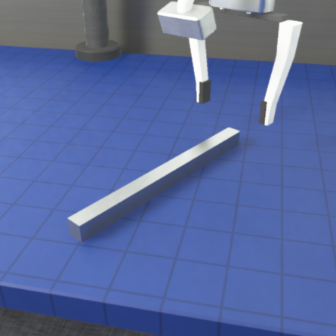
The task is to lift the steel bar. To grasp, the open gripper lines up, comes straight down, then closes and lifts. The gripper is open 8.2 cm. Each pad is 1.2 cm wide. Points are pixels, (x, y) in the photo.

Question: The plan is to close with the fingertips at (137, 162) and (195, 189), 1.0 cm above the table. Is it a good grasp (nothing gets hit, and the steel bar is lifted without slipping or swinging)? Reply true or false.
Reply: true
